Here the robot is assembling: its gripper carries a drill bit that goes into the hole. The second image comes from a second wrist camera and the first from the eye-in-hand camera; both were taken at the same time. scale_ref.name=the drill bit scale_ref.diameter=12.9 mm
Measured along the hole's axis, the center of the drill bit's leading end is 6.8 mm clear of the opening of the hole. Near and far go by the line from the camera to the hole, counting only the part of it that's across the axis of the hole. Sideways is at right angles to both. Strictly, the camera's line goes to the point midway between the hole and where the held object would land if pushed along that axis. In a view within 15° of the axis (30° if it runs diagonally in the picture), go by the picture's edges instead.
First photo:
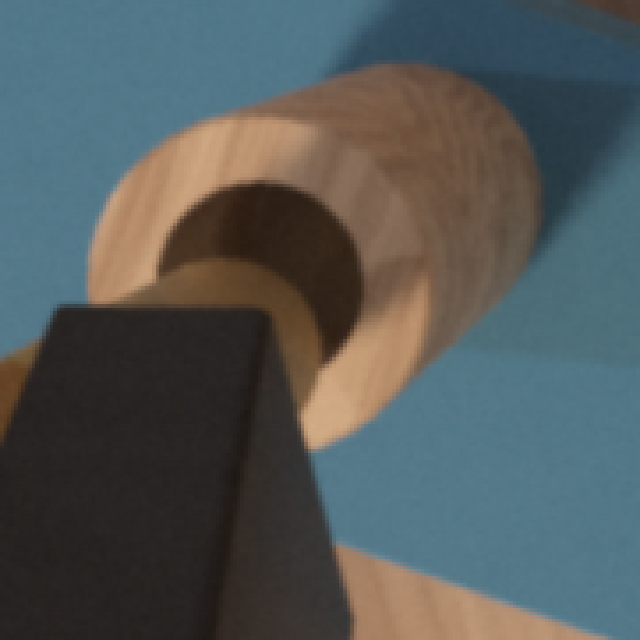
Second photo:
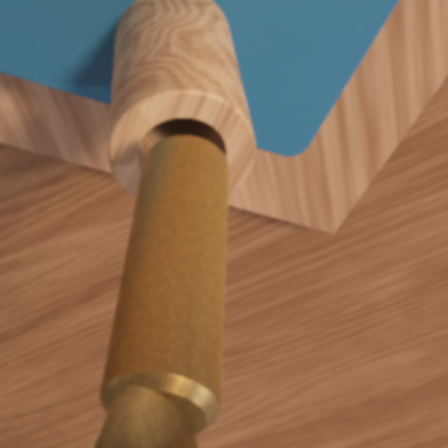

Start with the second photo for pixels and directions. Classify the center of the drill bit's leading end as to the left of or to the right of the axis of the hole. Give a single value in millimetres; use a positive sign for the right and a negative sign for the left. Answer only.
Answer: 0.6
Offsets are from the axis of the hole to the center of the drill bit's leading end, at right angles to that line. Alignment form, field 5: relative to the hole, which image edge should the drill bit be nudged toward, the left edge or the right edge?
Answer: Left edge
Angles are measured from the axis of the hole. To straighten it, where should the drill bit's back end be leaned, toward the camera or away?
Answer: It should be leaned toward the camera.
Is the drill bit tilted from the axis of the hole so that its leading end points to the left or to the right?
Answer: right
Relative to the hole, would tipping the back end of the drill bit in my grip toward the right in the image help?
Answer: Yes
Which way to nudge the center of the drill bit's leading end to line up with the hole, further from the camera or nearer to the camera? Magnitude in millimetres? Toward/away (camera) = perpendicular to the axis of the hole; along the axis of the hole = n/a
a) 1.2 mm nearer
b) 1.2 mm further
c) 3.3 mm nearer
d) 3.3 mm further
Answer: d
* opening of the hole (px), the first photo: (259, 285)
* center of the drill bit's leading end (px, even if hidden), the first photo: (224, 354)
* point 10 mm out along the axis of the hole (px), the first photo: (211, 313)
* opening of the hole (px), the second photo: (181, 155)
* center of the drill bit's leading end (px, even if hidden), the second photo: (186, 163)
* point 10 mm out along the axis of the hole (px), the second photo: (184, 194)
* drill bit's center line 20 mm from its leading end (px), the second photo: (175, 264)
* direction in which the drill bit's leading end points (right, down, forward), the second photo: [0.12, -0.66, 0.74]
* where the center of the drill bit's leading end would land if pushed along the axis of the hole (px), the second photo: (184, 138)
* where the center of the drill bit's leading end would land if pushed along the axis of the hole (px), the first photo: (255, 334)
